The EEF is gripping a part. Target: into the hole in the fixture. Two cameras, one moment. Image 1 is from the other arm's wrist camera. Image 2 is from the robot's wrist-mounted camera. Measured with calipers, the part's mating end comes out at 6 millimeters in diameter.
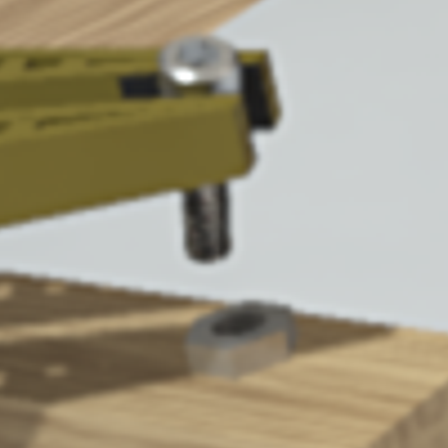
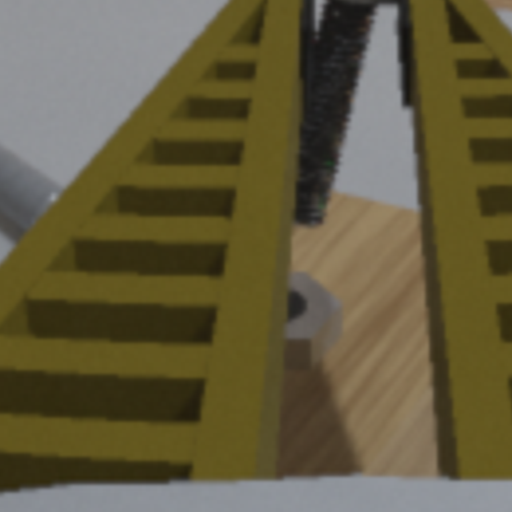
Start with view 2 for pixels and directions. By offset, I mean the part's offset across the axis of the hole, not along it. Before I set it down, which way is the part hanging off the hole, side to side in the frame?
Right

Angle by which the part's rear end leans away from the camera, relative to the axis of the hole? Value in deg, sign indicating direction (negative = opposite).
13.1

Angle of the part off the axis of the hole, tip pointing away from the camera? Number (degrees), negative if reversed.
-13.1

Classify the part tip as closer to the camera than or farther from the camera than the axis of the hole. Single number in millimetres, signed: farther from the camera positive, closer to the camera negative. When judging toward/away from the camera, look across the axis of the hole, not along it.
-1

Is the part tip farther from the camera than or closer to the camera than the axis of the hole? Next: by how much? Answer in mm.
1 mm closer

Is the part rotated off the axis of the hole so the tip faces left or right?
left

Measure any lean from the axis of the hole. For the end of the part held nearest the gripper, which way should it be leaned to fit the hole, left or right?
left
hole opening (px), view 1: (238, 324)
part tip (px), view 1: (208, 250)
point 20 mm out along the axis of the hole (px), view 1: (204, 182)
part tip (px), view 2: (296, 217)
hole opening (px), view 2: (274, 305)
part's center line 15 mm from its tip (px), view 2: (330, 84)
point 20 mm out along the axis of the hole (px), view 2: (269, 148)
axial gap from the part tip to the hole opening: 12 mm
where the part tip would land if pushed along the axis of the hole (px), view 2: (299, 308)
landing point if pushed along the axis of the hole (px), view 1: (228, 333)

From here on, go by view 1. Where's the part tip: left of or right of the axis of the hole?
left

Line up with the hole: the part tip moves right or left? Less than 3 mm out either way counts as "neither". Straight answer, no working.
neither
